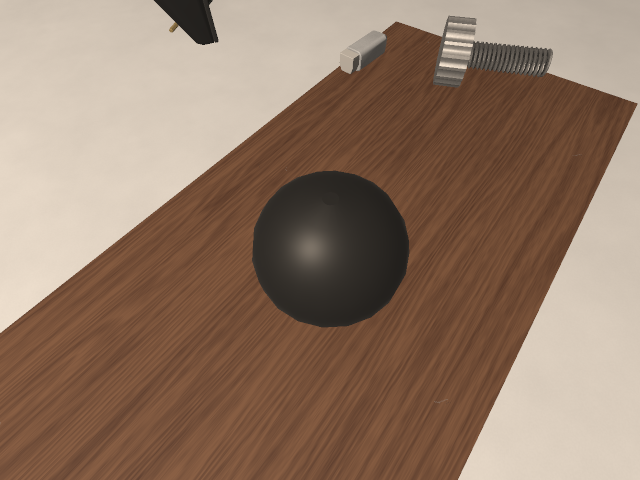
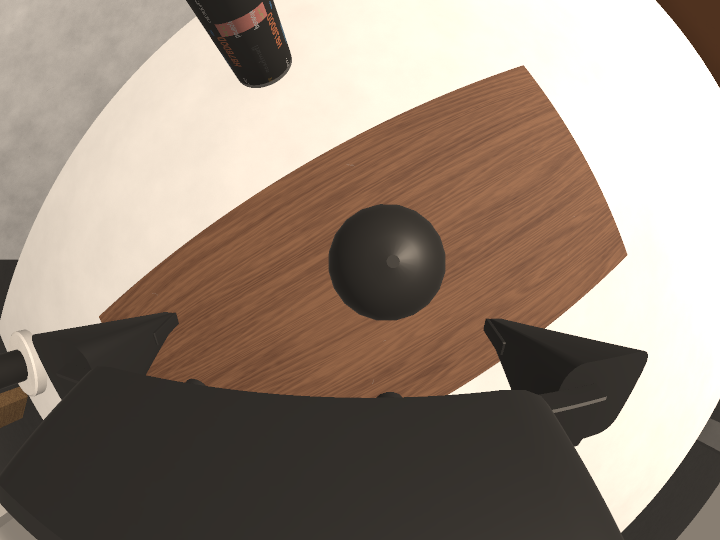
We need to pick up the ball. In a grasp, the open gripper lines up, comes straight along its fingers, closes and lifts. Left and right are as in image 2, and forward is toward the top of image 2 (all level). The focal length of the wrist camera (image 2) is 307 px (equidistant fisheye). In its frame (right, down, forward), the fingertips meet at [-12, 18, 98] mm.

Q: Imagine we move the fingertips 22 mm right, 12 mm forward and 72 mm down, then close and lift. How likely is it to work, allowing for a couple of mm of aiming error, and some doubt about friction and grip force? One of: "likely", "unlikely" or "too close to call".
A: too close to call
